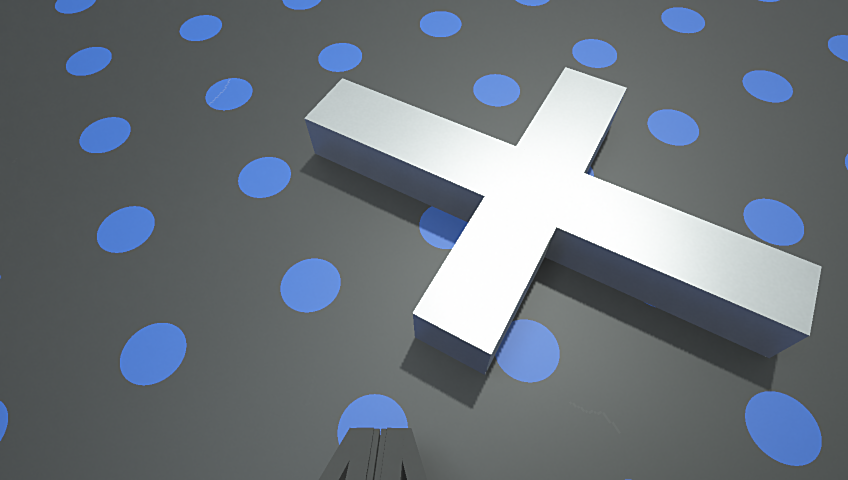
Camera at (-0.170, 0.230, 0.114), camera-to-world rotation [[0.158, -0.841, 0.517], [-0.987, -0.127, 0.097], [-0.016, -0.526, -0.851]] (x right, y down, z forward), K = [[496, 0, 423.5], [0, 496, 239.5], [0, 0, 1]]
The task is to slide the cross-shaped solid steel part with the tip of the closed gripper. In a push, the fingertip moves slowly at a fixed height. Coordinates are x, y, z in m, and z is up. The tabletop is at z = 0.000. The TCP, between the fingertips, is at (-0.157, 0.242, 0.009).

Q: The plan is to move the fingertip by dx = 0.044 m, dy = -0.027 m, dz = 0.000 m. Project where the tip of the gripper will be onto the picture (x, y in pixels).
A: (533, 275)

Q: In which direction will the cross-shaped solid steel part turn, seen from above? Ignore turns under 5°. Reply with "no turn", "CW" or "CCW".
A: CCW
